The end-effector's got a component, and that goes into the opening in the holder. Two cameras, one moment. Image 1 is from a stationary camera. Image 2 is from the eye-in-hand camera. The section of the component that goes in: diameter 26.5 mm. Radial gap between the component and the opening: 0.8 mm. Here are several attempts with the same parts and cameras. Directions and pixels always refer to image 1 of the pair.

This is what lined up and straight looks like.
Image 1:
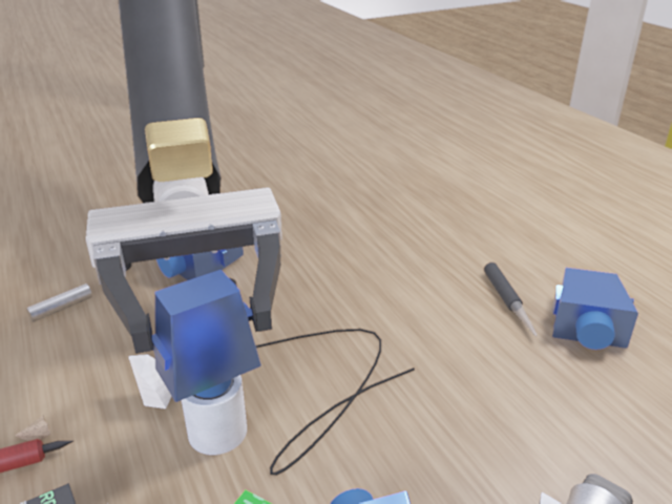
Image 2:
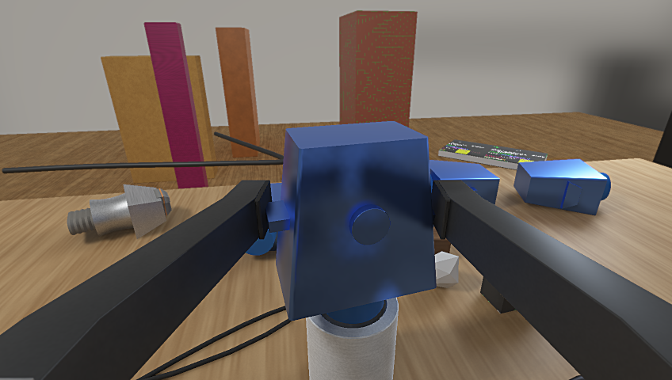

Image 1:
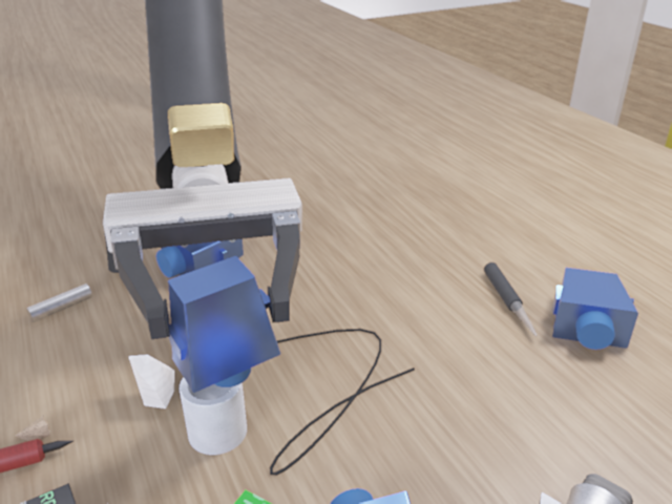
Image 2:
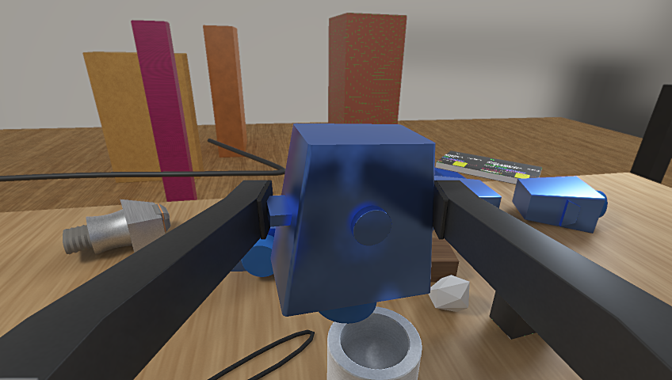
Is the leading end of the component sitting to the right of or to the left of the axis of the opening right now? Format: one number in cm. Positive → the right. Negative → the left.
1.26
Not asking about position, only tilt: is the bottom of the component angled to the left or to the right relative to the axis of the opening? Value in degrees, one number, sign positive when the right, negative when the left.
3
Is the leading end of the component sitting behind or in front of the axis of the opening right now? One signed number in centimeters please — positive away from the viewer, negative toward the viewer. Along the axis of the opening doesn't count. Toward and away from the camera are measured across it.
-0.74
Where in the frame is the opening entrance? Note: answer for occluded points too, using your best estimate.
(210, 383)
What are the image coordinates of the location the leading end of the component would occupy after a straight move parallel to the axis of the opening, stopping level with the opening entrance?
(232, 388)

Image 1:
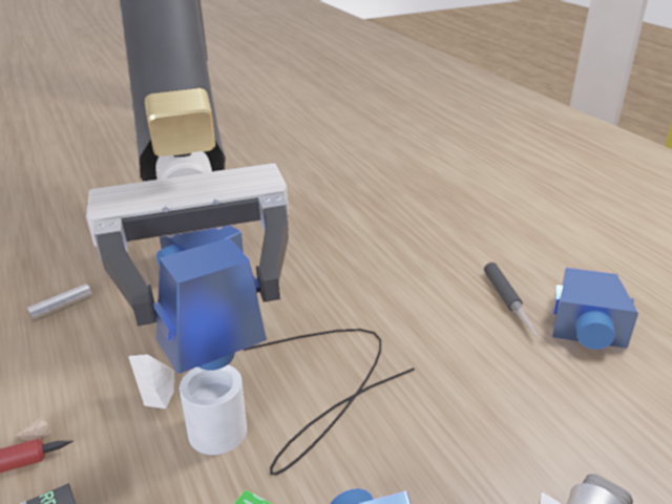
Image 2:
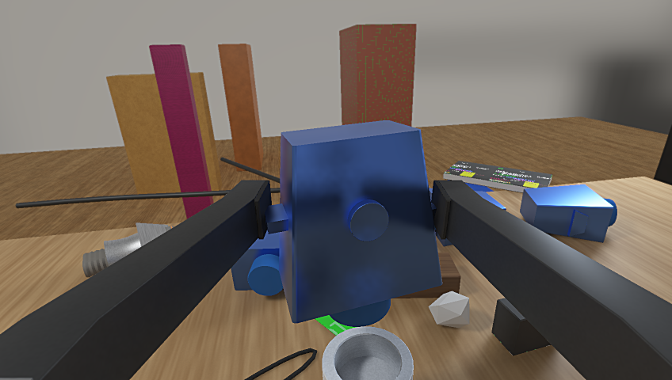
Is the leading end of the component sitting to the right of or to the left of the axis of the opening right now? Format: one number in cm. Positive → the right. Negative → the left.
0.37
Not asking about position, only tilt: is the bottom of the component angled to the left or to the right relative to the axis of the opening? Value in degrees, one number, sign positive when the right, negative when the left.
-2
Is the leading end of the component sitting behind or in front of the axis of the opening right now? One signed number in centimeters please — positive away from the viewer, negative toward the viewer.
-0.40
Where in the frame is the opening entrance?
(210, 383)
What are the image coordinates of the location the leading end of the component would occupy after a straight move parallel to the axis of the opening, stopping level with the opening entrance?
(217, 386)

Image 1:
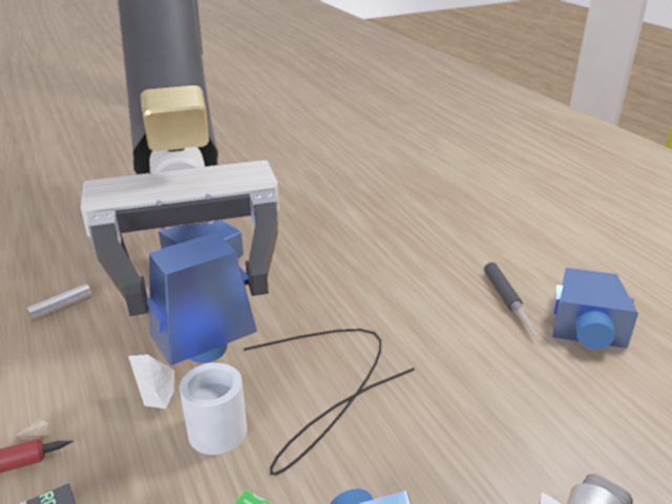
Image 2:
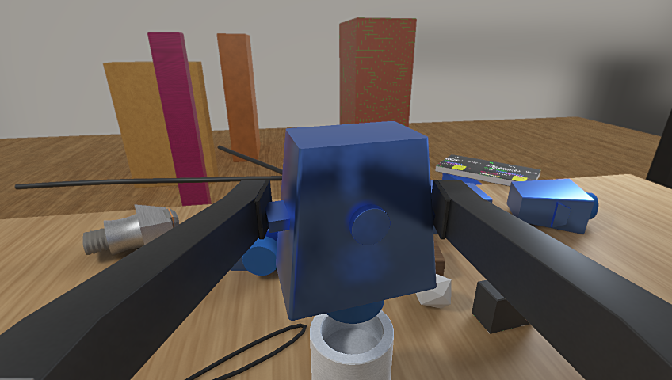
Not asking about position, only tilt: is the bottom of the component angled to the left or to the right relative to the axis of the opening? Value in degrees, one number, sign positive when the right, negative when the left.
0
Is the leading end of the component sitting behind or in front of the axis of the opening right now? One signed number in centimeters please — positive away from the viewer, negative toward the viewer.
0.71
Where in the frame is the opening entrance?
(210, 383)
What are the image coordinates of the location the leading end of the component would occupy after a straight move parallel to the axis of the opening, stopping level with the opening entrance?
(210, 375)

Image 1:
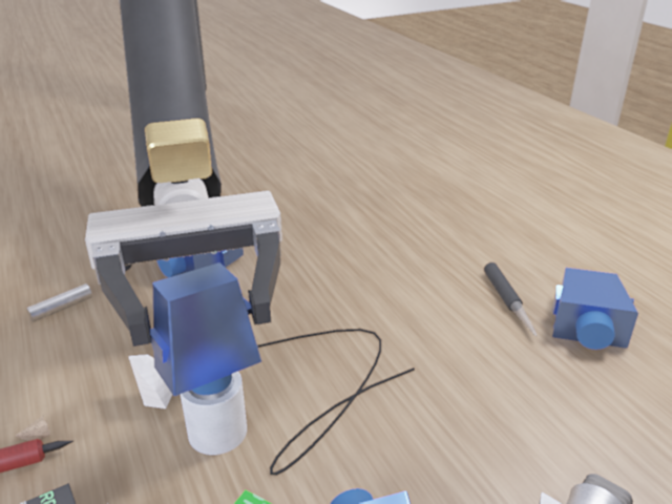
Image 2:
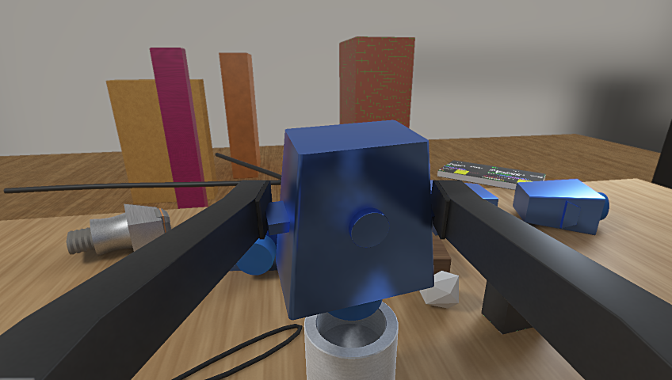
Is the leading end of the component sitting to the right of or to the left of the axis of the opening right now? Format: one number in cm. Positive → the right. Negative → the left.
0.01
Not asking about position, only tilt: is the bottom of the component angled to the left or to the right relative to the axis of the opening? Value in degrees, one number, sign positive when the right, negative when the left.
0
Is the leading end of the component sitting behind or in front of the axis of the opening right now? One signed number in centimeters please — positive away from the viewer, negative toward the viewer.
-0.64
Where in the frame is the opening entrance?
(210, 383)
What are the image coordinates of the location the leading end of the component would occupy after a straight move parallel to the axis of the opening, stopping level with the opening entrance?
(212, 390)
